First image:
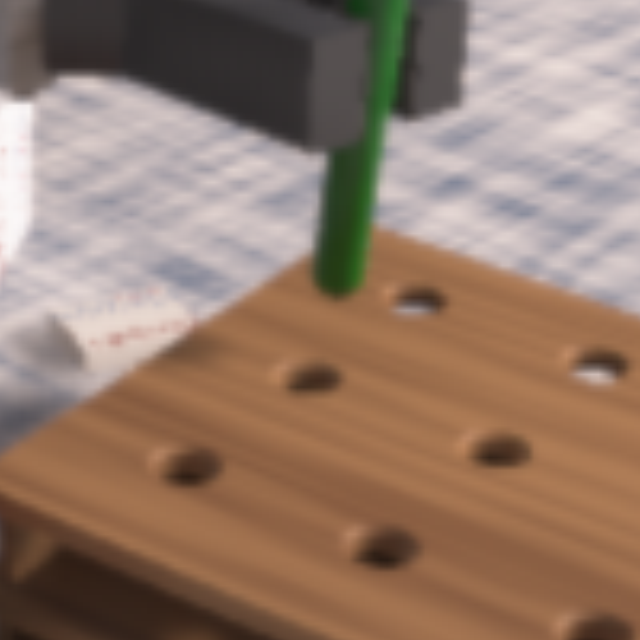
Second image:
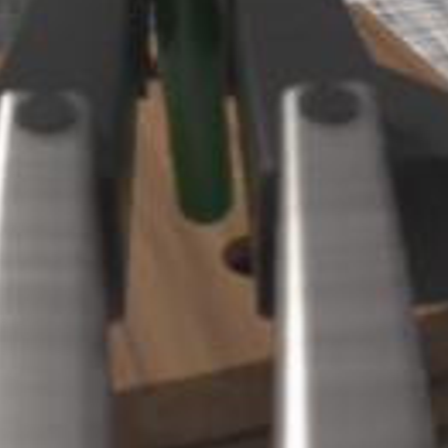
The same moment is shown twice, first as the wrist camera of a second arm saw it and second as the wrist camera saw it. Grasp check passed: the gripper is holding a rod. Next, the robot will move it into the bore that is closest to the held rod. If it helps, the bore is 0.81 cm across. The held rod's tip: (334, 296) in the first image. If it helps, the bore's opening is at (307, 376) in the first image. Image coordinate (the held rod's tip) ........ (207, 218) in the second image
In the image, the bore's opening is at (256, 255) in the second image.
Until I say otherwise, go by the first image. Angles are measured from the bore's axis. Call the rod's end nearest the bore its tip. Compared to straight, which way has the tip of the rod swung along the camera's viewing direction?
Toward the camera
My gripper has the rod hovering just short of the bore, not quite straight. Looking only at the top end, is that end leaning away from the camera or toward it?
Away from the camera.
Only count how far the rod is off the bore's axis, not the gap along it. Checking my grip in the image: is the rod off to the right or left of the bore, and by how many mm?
Right, 3 mm
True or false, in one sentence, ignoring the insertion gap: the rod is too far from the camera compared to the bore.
True, it is too far from the camera.
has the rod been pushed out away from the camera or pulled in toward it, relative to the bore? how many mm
pushed out away from the camera, 7 mm
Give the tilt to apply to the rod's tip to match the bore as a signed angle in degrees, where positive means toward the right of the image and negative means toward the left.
+2.7°
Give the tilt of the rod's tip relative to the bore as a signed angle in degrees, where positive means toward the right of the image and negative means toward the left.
-2.7°
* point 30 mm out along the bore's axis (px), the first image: (324, 176)
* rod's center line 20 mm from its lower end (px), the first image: (353, 160)
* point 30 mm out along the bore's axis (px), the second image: (259, 67)
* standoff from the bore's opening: 9 mm
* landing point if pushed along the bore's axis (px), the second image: (207, 270)
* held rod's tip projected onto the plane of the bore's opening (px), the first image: (328, 353)
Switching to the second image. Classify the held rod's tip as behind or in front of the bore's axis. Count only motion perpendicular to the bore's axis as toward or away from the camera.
in front
